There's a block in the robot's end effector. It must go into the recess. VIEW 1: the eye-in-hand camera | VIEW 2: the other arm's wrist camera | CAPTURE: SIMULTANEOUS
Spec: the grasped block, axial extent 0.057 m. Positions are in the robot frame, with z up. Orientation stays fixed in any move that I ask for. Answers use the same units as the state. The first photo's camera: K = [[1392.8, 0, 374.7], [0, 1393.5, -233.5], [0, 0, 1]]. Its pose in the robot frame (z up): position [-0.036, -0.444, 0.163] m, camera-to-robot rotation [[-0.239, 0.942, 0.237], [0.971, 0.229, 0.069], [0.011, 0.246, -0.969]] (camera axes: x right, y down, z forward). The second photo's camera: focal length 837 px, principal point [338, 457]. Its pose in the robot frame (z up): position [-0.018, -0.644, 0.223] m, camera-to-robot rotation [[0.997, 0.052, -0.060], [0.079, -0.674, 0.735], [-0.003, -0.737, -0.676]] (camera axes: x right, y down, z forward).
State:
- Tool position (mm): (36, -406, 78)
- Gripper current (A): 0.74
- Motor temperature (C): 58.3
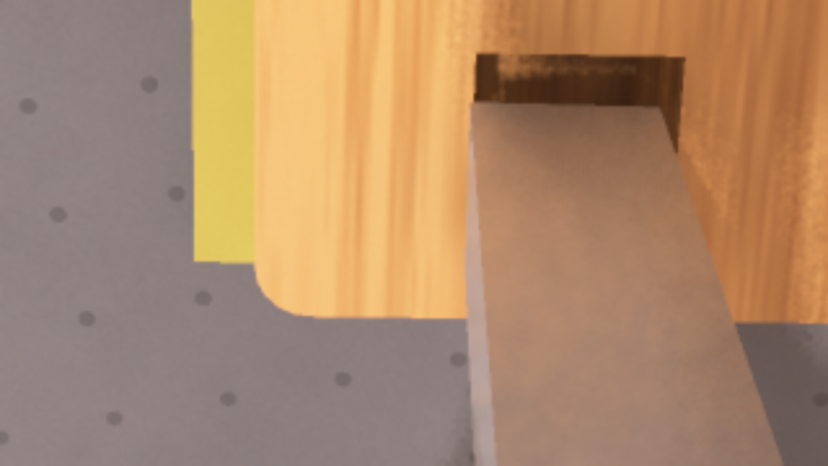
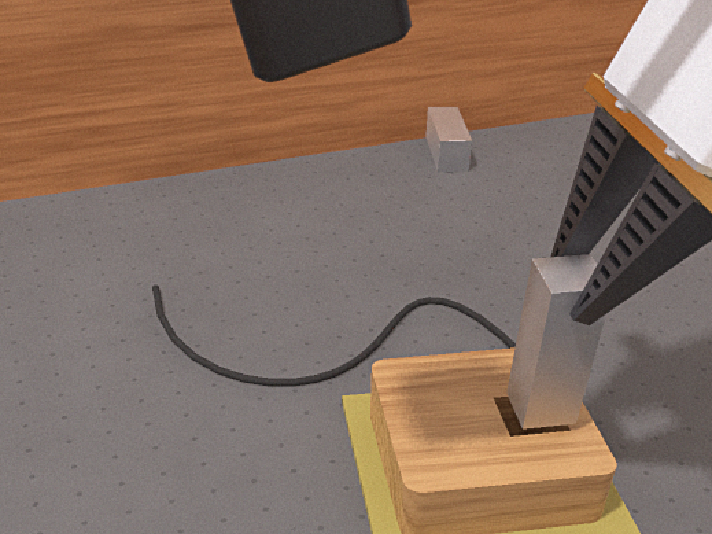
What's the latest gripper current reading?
0.74 A

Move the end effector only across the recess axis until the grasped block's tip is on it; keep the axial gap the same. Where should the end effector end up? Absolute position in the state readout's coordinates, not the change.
(33, -405, 78)
